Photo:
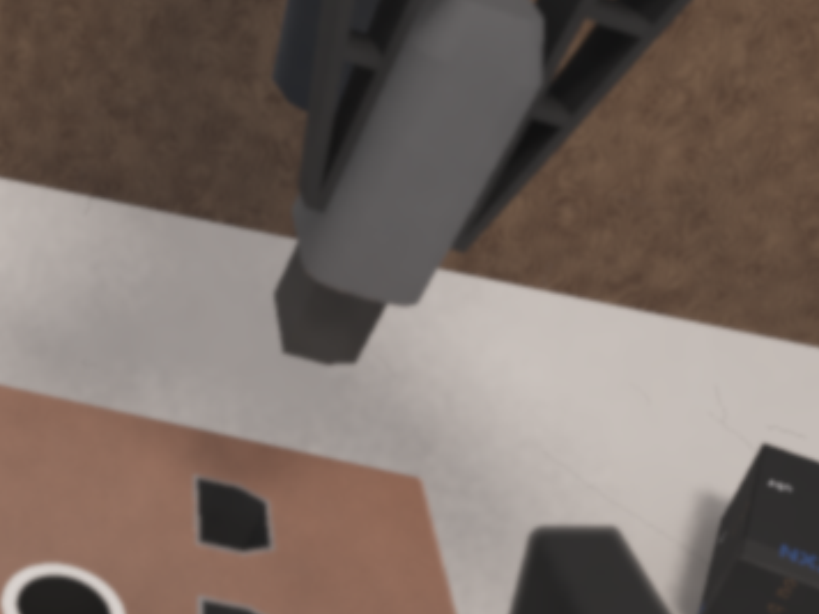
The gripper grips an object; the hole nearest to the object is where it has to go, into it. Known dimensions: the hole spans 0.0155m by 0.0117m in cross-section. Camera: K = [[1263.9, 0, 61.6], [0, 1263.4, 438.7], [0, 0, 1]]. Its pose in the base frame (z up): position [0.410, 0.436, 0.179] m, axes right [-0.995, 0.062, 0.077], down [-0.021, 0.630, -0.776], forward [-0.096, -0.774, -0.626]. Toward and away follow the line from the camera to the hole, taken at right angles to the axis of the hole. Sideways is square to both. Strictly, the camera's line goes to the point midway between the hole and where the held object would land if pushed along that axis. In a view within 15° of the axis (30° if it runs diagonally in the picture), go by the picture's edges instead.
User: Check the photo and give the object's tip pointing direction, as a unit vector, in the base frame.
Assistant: [0.20, -0.03, -0.98]
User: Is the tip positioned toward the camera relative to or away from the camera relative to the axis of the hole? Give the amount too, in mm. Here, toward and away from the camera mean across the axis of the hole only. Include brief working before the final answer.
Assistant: Tip at [313, 333], hole at [233, 516]
Gap along the axis ≈ 38.0 mm
Pushed straight in, it lands at [229, 526]
Its miss has a component of 10.5 px toward the camera
Scale that way ≈ 3.96 px/mm
Offset = 10.5 / 3.96 = 2.7 mm
So: toward, 2.7 mm
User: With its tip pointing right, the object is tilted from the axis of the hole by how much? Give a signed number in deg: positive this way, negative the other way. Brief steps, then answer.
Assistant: Tip at [313, 333]
30 mm back along its center line: [409, 143]
If it were straight, that would be at [398, 140]
The difference has a component of 11.6 px right
At about 8.11 px/mm, that's 11.6 / 8.11 = 1.4 mm
Its tail end leans asin(1.4 / 30) = 3° that way, so its tip points left
So: -3
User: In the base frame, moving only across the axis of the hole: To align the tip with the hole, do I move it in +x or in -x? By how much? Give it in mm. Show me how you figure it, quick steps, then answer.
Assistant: Move right ≈ 0.0 mm, along [-0.90, 0.42, -0.15]
Move away from the camera ≈ 2.7 mm, along [-0.42, -0.91, -0.05]
x: 0.0 × -0.9 + 2.7 × -0.42 = -1.1 mm
So: -x, 1.1 mm
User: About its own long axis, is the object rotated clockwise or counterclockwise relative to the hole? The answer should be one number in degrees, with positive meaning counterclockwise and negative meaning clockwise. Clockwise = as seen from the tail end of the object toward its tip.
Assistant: 1
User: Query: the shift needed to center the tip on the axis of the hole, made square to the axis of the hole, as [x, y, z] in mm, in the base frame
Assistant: [-1.1, -2.4, -0.1]
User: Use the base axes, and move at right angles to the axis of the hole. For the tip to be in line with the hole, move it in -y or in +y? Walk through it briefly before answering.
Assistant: Move right ≈ 0.0 mm, along [-0.90, 0.42, -0.15]
Move away from the camera ≈ 2.7 mm, along [-0.42, -0.91, -0.05]
y: 0.0 × 0.42 + 2.7 × -0.91 = -2.5 mm
So: -y
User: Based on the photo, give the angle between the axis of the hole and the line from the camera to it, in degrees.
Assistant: 51°
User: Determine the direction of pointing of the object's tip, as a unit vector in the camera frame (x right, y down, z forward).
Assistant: [-0.28, 0.74, 0.61]
